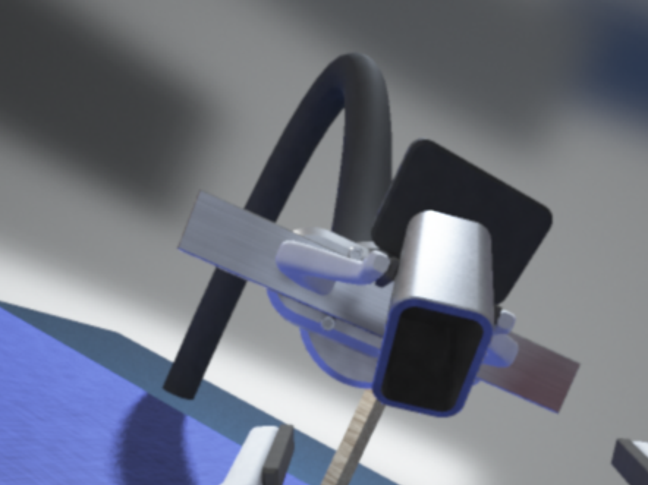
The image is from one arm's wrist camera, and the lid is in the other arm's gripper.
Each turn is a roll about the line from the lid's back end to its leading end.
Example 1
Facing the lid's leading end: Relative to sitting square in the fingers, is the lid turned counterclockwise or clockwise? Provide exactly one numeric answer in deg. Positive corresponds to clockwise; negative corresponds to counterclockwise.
-12.5
